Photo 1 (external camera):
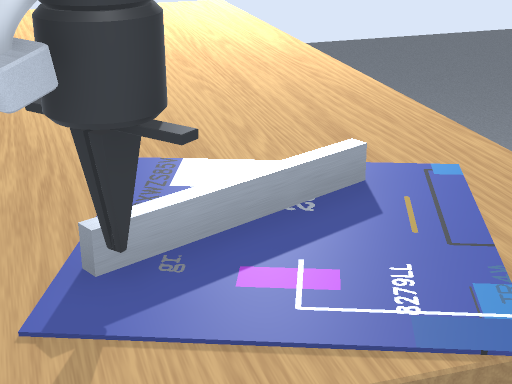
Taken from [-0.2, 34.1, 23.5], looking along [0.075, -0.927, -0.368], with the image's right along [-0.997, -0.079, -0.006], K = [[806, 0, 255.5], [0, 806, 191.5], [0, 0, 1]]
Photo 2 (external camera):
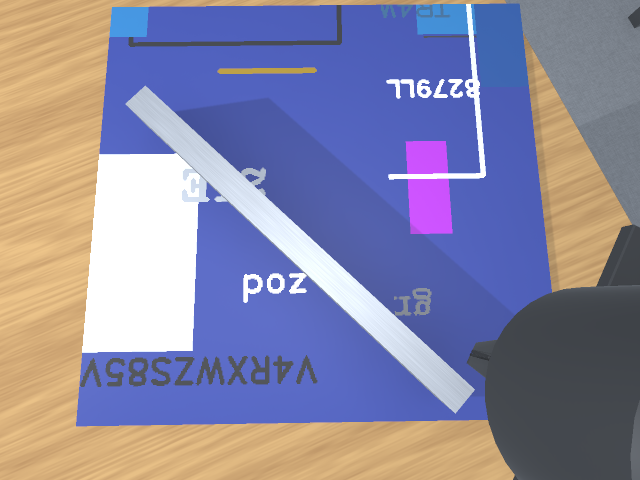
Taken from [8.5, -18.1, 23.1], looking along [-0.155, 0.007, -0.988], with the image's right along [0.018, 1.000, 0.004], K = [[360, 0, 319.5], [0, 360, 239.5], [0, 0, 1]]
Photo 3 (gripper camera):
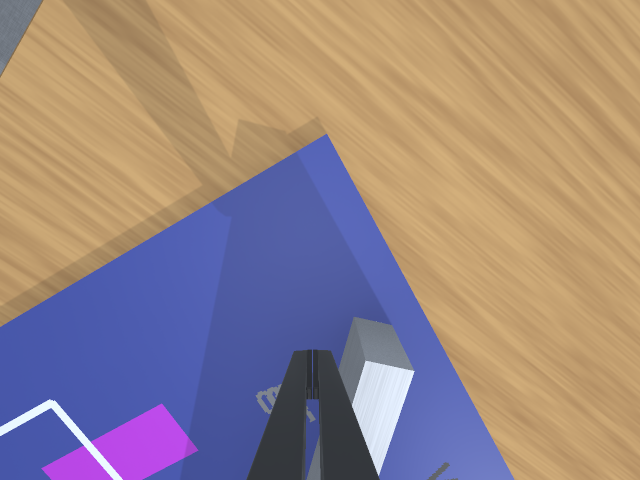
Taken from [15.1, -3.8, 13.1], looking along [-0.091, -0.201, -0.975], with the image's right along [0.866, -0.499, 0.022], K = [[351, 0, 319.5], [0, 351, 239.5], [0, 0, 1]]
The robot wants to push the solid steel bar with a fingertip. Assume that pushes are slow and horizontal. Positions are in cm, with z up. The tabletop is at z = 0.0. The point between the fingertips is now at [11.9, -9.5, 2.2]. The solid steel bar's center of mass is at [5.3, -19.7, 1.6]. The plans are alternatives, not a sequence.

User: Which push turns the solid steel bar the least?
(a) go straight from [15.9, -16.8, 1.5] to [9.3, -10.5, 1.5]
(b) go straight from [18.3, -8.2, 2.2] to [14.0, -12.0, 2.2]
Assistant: (b)

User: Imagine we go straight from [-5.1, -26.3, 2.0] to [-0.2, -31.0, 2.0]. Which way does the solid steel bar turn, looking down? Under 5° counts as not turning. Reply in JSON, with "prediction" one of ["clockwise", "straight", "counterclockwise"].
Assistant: {"prediction": "counterclockwise"}

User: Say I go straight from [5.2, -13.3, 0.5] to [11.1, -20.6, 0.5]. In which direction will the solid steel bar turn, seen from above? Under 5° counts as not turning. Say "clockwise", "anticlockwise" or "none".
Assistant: clockwise

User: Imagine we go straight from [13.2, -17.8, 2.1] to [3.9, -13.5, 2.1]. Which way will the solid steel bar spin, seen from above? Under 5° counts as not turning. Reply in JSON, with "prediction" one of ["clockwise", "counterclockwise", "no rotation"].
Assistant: {"prediction": "counterclockwise"}

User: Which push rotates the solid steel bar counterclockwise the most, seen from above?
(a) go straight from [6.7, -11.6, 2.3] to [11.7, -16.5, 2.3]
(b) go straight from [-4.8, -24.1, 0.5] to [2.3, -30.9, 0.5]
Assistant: (b)

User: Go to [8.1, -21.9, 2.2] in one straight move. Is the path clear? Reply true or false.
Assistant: false

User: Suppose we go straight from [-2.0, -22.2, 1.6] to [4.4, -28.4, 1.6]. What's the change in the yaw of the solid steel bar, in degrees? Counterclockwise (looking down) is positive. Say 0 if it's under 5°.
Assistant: 28
